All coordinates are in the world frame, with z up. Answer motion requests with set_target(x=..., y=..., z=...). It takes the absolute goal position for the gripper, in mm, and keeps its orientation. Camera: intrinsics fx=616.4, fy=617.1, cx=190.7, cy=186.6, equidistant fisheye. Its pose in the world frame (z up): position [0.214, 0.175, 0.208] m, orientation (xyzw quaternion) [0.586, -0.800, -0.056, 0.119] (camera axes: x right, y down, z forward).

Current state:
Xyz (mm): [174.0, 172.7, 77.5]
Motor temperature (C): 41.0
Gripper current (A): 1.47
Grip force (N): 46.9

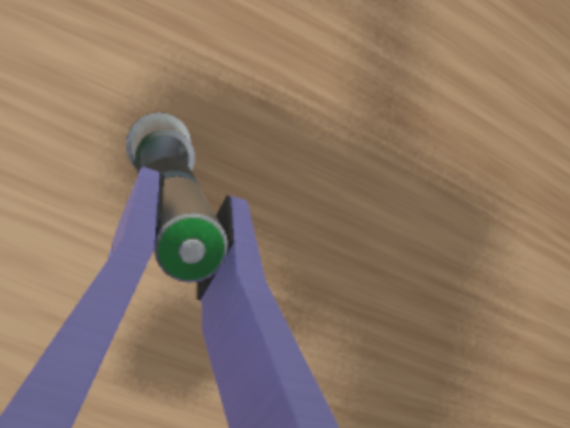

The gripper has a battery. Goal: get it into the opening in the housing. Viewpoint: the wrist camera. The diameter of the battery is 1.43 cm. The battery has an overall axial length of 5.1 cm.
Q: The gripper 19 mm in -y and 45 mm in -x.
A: set_target(x=129.0, y=153.7, z=77.5)
